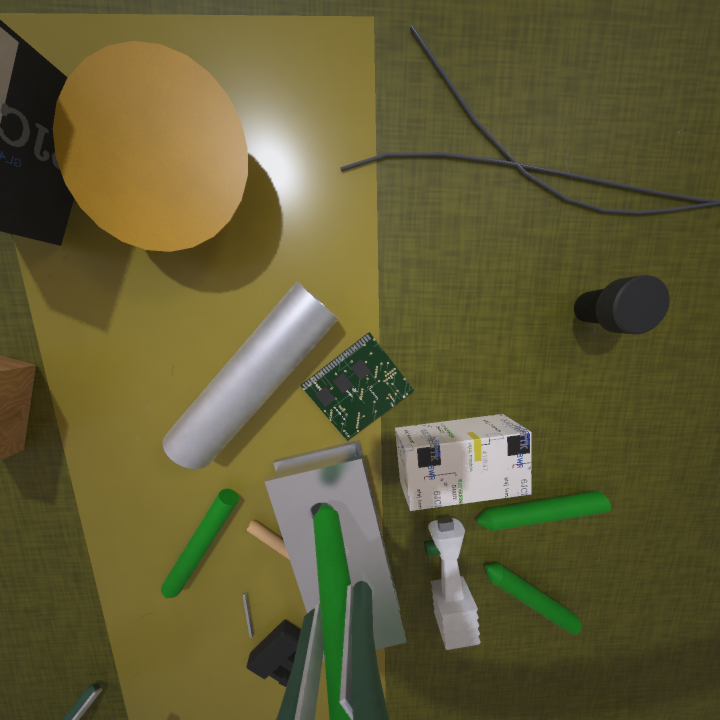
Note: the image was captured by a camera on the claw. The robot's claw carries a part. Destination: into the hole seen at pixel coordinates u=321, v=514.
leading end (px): [324, 505]
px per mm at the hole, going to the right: 1.7
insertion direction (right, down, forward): [-0.05, -0.18, 0.98]
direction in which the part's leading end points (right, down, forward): [-0.21, -0.36, 0.91]
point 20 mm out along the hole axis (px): [319, 542]
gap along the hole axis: 11.1 mm
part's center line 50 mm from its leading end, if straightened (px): [315, 599]
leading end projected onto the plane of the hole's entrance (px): [325, 492]

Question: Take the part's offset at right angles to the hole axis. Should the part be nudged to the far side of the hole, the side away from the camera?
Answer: Yes

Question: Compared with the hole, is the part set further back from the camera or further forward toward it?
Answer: Further forward

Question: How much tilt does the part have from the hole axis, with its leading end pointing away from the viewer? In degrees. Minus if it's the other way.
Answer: -10

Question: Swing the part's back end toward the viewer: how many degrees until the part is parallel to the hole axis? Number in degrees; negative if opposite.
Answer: 10

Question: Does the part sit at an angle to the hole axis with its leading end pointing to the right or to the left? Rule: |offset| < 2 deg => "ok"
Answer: left

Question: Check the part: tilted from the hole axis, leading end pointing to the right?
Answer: no
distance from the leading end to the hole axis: 14.8 mm
